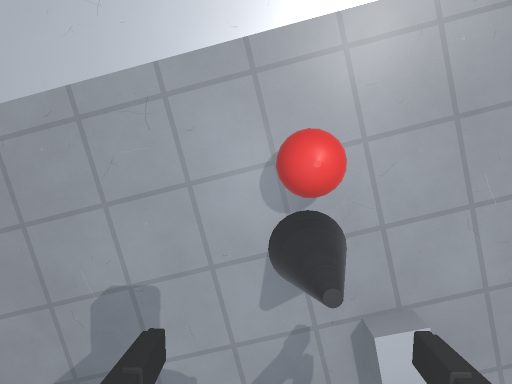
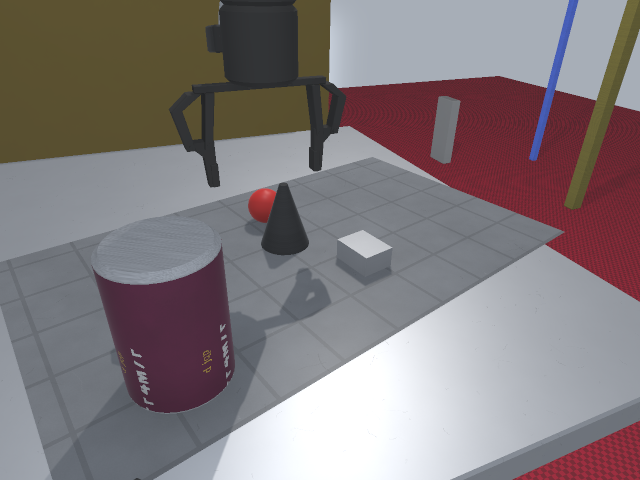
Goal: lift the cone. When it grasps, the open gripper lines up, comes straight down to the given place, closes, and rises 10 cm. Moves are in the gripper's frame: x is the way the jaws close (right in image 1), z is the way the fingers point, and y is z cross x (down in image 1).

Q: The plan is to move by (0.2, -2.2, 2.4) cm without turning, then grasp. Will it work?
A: No.

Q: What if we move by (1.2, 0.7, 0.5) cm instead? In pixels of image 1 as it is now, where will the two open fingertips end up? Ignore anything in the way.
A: (201, 352) and (435, 355)
